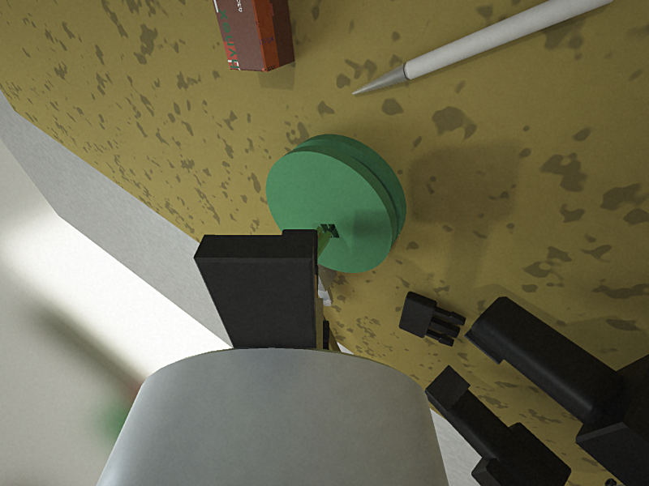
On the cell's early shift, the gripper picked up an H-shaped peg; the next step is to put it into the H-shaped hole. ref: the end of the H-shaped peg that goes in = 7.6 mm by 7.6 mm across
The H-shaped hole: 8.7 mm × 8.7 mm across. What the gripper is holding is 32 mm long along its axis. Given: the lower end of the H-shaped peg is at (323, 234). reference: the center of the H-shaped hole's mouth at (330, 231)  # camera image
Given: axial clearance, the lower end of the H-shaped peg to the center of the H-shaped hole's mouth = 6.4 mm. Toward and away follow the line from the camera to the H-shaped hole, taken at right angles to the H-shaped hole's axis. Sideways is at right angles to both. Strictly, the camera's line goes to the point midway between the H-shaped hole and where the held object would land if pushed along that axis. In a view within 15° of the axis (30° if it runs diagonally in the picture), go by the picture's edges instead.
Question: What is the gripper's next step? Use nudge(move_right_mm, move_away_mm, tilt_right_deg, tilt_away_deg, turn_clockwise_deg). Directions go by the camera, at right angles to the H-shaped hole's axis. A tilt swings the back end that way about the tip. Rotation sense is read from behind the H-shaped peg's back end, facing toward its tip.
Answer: nudge(1.4, 2.2, -4, 5, -39)

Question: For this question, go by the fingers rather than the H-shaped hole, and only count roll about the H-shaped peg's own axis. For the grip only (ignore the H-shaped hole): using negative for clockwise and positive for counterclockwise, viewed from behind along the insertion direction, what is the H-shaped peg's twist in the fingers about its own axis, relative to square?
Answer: -15°
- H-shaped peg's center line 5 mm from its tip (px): (319, 240)
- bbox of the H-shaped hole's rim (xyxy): [321, 224, 339, 237]
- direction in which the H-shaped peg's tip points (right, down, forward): [0.42, -0.62, 0.67]
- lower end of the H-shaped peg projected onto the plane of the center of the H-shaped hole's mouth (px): (329, 227)
